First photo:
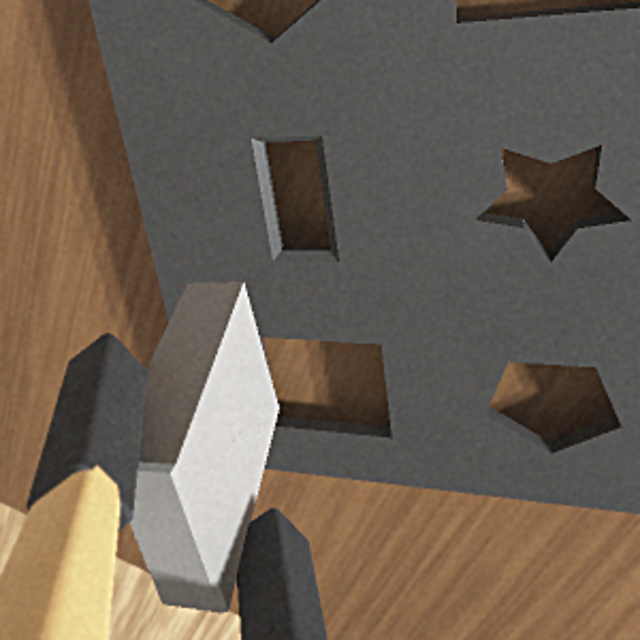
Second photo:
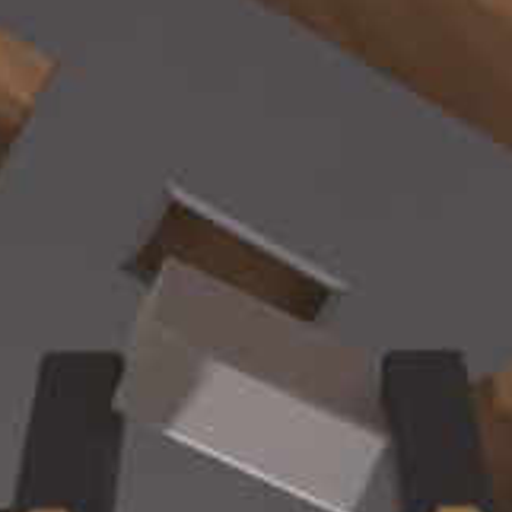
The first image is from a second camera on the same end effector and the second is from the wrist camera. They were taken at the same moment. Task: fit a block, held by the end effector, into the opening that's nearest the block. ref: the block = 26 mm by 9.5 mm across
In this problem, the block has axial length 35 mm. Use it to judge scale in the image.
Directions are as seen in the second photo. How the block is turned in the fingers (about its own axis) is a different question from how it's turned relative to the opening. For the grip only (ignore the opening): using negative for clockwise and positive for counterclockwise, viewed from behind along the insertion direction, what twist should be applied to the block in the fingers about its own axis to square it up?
26.4°

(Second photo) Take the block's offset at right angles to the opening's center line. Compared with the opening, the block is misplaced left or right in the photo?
Right

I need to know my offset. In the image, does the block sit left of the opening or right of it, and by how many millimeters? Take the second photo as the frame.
Right of it, 1 mm

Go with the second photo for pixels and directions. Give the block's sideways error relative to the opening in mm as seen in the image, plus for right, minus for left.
+1 mm

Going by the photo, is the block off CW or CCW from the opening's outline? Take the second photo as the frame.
It's off 4.1° CCW.

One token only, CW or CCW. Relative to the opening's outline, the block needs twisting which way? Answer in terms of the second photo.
CW

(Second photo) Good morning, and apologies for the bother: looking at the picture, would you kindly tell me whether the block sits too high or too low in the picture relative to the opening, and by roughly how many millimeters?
Too high, by 2 mm

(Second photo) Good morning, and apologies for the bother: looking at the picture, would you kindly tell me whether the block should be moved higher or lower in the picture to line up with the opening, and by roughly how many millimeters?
Lower, by 2 mm
